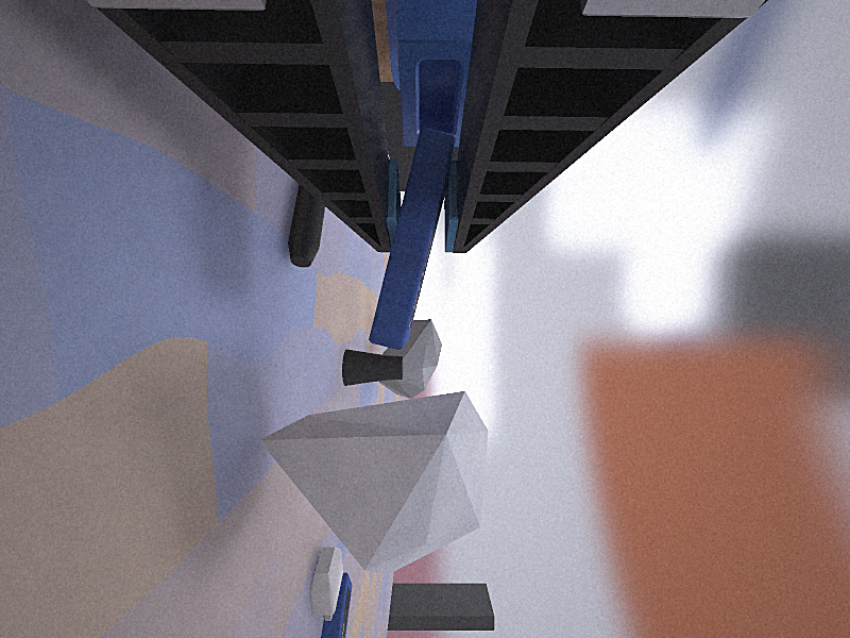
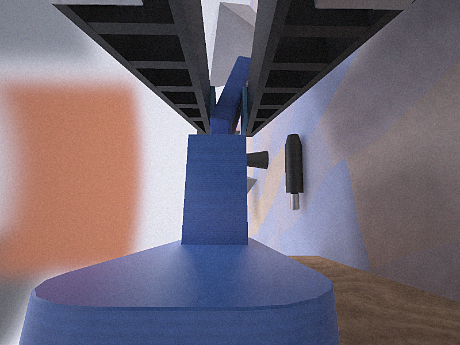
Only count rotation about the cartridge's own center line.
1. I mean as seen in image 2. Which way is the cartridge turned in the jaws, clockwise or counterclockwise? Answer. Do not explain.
Clockwise

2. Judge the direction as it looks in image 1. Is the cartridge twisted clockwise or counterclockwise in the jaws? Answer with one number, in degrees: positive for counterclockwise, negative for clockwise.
2

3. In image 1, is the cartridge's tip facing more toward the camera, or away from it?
Away

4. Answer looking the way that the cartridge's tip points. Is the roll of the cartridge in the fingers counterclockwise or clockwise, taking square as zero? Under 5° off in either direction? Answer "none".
none

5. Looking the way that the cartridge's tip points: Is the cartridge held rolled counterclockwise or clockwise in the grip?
Counterclockwise
